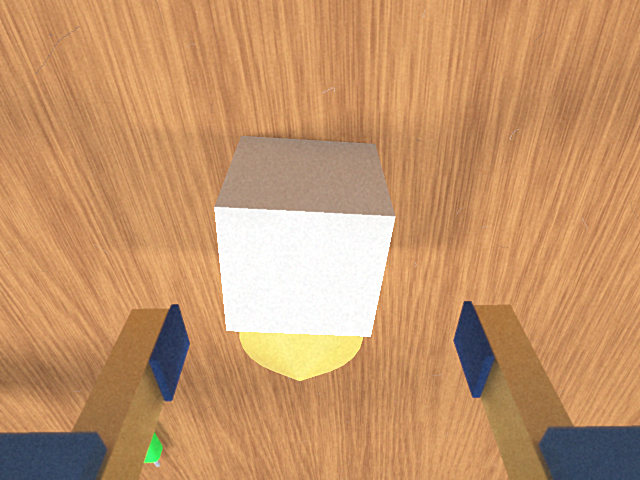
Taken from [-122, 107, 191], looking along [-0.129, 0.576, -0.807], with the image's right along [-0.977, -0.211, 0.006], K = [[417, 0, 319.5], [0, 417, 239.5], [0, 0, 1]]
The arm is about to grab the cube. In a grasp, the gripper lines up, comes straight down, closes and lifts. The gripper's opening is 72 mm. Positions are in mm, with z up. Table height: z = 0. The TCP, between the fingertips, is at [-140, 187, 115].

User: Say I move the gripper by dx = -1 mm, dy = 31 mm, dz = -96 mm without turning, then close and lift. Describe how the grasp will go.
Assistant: It's held firmly, and lifts cleanly.

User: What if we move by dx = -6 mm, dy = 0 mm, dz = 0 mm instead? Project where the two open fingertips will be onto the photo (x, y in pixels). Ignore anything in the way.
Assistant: [209, 327] and [479, 324]

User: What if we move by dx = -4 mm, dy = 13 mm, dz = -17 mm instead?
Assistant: [212, 313] and [440, 311]
